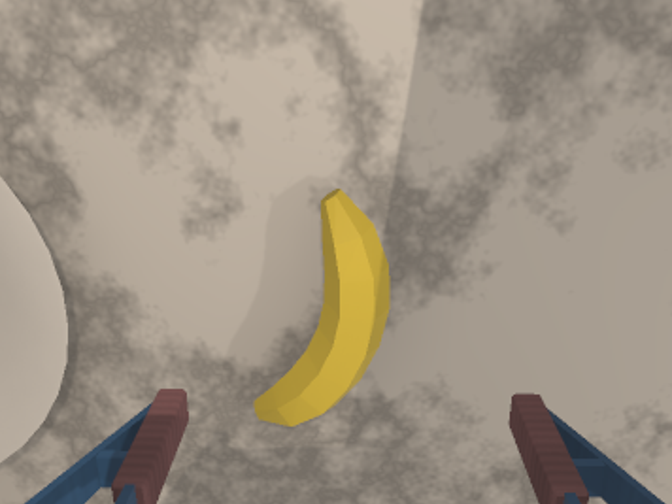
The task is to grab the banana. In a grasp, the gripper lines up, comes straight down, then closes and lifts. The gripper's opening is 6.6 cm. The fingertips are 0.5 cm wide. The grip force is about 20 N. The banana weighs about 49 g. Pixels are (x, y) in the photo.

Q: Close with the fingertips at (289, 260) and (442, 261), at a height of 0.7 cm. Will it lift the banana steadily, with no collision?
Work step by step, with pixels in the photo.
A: Way in: clear.
The fingers overlap it by 1.7 cm from their tips.
Width at the pads: 2.7 cm
Once gripped, the pads press on it head-on.
Weight: about 49 g
Center of mass: (335, 331), 3.2 cm horizontally from the middle of where it's gripped
The pads can hold that.
Answer: Yes
